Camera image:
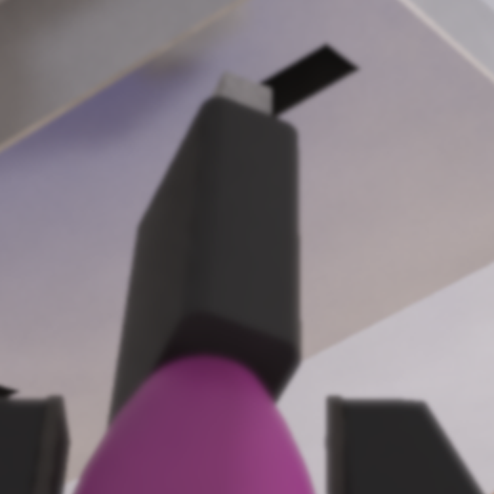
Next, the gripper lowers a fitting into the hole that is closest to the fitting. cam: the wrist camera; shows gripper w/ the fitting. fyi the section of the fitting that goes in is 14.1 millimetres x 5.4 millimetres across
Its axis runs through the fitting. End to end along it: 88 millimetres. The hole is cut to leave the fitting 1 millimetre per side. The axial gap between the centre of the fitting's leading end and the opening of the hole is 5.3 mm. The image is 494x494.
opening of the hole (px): [282, 92]
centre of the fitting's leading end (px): [220, 127]
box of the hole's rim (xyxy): [206, 45, 357, 136]
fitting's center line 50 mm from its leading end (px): [194, 476]
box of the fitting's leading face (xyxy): [174, 70, 268, 183]
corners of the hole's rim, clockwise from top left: [206, 115], [325, 45], [357, 69], [241, 136]
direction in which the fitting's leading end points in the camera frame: [0.00, -0.47, 0.89]
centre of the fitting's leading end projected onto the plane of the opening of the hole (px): [209, 88]

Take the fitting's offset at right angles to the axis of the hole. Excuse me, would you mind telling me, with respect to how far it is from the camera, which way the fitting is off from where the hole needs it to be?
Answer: Too near the camera

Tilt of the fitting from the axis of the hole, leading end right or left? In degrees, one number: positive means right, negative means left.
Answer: +10

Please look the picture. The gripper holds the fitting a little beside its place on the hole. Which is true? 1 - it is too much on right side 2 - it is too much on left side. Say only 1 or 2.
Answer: 2

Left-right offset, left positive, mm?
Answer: 7.6 mm

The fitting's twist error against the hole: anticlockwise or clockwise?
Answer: The twist error is anticlockwise.

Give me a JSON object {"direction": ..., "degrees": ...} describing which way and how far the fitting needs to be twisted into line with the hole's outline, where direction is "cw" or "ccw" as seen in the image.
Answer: {"direction": "cw", "degrees": 29}

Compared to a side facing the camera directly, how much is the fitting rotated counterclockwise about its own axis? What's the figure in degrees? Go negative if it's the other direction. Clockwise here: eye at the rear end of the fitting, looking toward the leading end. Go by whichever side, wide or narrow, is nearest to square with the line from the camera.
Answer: -21

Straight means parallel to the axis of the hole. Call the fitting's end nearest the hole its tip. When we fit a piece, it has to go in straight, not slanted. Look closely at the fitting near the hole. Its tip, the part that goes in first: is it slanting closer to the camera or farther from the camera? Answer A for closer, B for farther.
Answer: B

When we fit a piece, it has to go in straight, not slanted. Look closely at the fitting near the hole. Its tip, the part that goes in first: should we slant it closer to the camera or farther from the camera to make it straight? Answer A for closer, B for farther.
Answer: A
